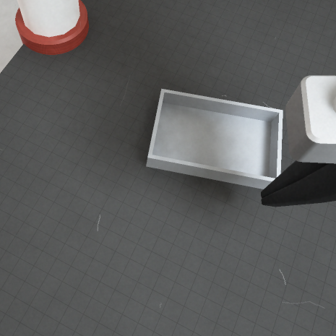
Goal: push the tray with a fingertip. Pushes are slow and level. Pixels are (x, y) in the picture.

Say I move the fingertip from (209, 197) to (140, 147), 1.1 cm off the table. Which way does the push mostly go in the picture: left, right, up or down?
left

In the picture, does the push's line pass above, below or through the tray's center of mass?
Below it

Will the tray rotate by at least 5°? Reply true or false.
true
